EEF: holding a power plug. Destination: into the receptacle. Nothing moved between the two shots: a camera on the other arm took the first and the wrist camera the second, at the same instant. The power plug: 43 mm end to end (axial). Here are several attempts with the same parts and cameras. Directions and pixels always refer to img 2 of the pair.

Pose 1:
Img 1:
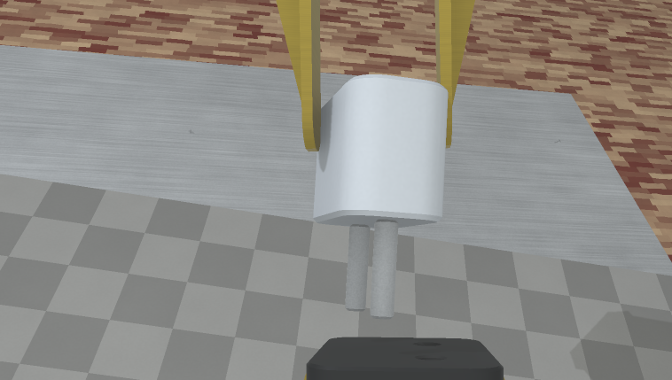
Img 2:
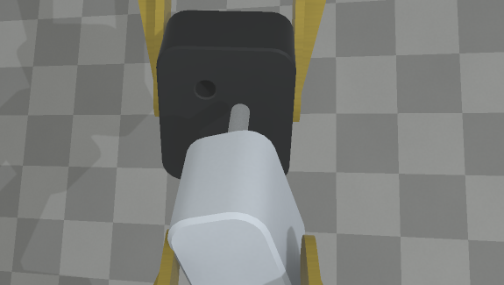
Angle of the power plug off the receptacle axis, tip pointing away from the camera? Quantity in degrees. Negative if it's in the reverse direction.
-1

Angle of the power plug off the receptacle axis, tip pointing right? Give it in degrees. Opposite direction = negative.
3

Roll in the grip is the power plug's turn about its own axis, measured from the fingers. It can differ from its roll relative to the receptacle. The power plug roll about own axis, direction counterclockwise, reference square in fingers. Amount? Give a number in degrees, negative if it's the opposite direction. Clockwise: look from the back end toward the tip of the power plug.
19

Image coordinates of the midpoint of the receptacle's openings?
(205, 120)

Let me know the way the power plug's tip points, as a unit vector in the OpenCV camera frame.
[0.16, -0.55, 0.82]

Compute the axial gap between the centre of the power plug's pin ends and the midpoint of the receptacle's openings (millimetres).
7

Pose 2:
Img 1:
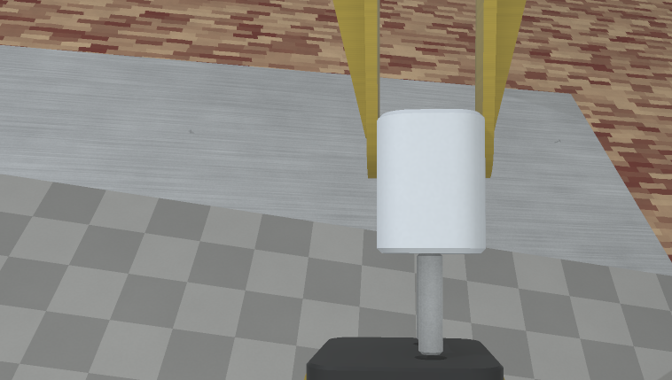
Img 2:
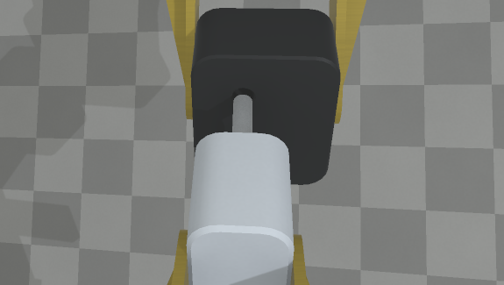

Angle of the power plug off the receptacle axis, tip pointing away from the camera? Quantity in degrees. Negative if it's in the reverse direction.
0

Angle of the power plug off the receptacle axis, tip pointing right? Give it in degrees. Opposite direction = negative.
0

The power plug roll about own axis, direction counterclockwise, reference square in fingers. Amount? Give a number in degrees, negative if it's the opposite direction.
0

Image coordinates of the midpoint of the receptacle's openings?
(242, 126)

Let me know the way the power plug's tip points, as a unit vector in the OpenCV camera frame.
[0.09, -0.64, 0.77]

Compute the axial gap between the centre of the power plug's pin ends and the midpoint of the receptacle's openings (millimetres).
1

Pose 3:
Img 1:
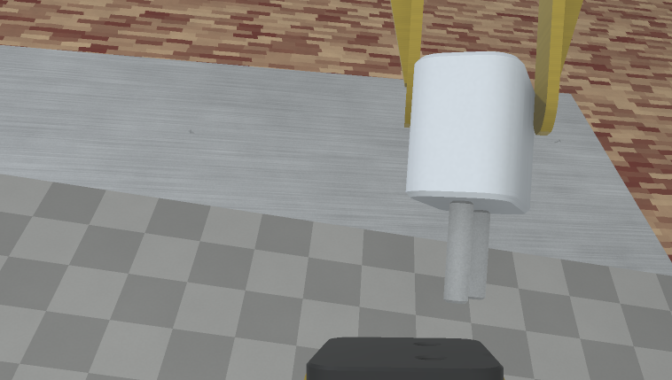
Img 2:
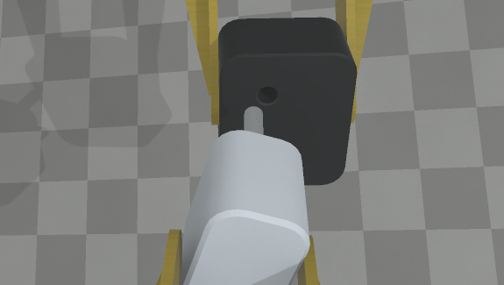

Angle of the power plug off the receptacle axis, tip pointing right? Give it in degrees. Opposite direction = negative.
4

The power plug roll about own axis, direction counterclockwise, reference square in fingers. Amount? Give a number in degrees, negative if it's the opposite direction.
-16

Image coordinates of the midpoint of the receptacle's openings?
(266, 126)

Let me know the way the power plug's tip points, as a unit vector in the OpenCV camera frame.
[0.09, -0.53, 0.84]

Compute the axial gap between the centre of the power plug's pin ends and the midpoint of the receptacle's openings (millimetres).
10
